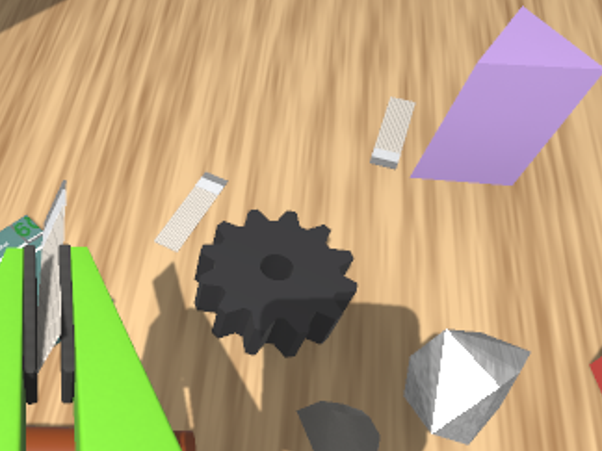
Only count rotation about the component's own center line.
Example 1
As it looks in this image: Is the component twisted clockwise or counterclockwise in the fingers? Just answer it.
Clockwise
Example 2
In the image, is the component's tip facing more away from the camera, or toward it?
Away
